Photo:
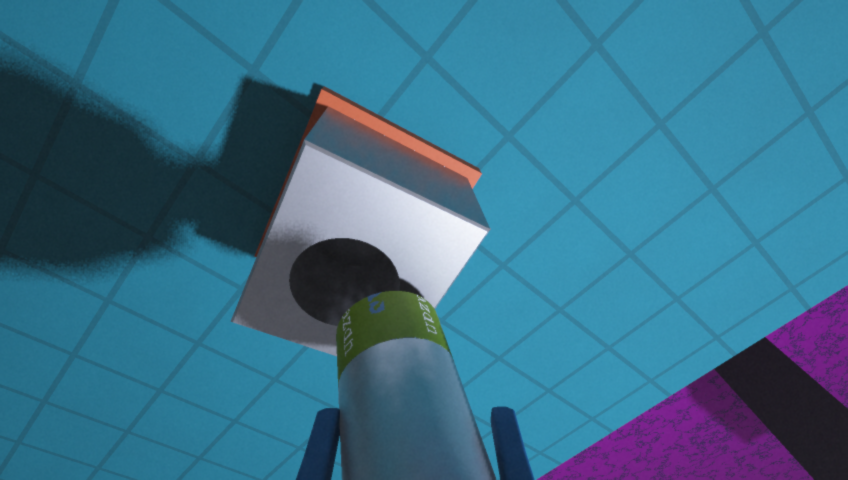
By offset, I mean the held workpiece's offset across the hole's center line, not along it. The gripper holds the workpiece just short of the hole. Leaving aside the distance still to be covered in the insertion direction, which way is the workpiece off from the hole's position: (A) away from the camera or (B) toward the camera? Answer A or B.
A
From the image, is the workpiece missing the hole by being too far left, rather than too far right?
No
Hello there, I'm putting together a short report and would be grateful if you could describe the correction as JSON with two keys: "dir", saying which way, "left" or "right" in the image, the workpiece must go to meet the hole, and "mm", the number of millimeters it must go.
{"dir": "left", "mm": 15.1}
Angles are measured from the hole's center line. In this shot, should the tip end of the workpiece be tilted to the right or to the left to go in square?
It should be tilted to the right.
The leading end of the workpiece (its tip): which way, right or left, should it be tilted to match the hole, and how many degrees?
Right, 9°
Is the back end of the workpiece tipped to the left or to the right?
right
